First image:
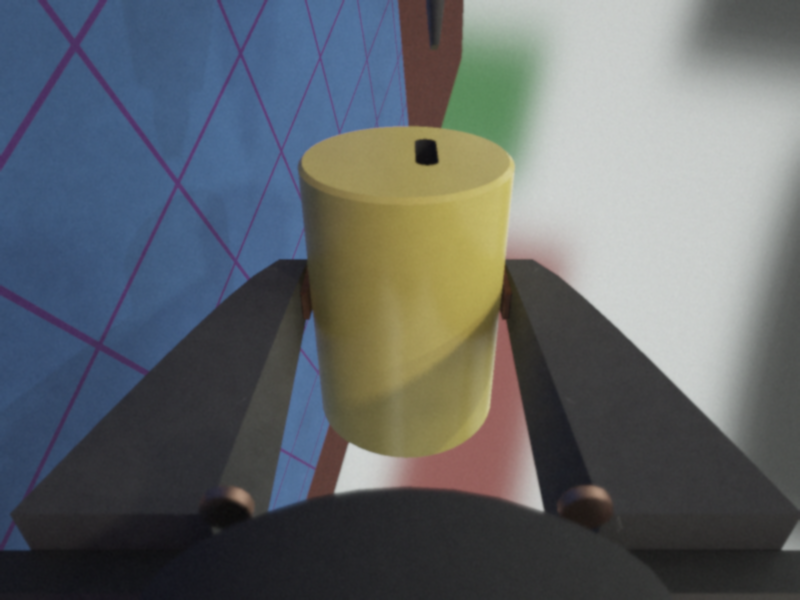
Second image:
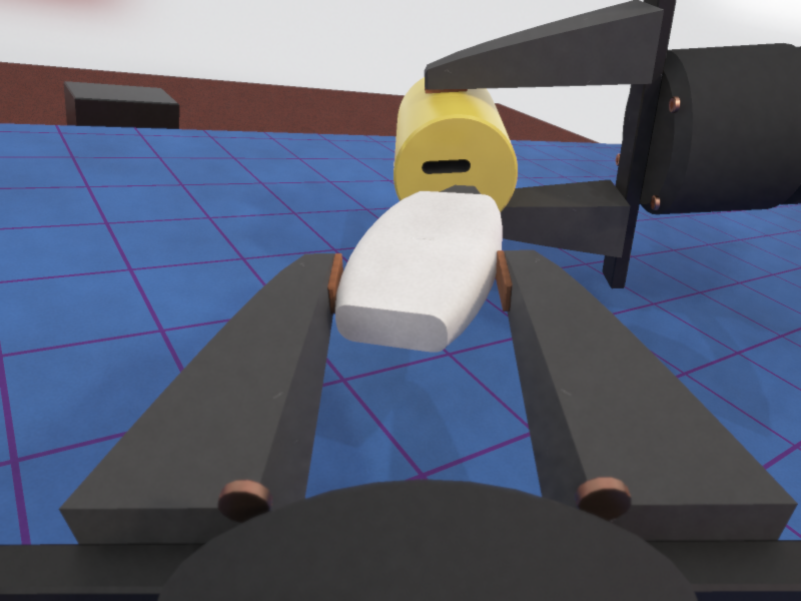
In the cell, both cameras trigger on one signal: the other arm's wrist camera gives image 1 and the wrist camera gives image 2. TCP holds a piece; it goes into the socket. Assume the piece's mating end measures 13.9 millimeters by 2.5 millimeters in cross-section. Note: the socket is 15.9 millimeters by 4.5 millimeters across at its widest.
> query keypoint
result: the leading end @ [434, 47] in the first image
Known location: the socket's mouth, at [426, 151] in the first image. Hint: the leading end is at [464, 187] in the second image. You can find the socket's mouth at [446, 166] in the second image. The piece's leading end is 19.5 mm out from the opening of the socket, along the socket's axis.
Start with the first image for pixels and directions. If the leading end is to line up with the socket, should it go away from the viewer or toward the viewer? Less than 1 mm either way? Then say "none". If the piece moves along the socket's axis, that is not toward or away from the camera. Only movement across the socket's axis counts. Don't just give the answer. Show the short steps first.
The first image: leading end at [434, 47], socket at [426, 151]
The second image: leading end at [464, 187], socket at [446, 166]
Let g be the gap along the axis, d the offset away from the first image's camera, and s the offset to the right in the first image
s ≈ 1.1 mm
In the first image it looks 17.0 mm out along the axis: 0.95 g + 0.32 d = 17.0
In the second image it looks 4.6 mm across the axis (right is positive): -0.99 d + 0.14 s = 4.6
Solving: g = 19.4 mm, d = -4.5 mm
So: Away
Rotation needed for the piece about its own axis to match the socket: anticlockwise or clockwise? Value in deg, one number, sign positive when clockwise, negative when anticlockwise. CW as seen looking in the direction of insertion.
1
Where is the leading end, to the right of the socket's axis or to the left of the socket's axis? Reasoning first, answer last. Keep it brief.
Leading end at [434, 47], socket at [426, 151]
Gap along the axis ≈ 19.5 mm
Pushed straight in, it lands at [431, 159]
Its miss has a component of 5.9 px to the right
Scale that way ≈ 5.27 px/mm
Offset = 5.9 / 5.27 = 1.1 mm
So: Right
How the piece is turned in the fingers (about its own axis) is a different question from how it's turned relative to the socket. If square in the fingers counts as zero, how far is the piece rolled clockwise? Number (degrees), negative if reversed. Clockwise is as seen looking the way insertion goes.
-3
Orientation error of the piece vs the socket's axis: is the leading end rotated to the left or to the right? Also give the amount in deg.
Right, 1°
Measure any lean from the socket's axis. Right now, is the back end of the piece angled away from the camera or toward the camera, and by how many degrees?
Away from the camera, 16 degrees
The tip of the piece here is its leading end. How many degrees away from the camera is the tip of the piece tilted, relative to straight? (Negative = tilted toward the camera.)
-16°
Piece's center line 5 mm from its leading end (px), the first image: [435, 15]
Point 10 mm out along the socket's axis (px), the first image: [427, 98]
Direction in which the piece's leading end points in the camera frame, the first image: [0.00, 0.96, 0.28]
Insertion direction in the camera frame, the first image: [0.00, 0.84, 0.54]
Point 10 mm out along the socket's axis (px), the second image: [447, 178]
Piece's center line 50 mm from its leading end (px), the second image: [418, 275]
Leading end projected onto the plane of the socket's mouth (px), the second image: [460, 163]
